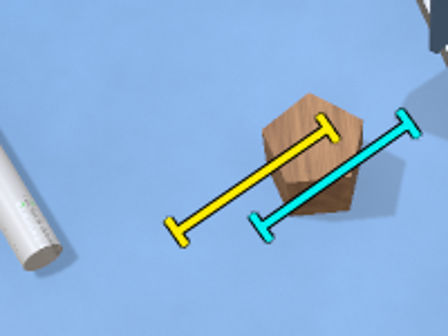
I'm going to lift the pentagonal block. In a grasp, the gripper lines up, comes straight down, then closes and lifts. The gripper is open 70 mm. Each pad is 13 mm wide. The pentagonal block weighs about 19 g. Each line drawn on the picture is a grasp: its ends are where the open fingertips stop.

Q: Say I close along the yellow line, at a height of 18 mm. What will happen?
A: A finger hits the pentagonal block on the way in.
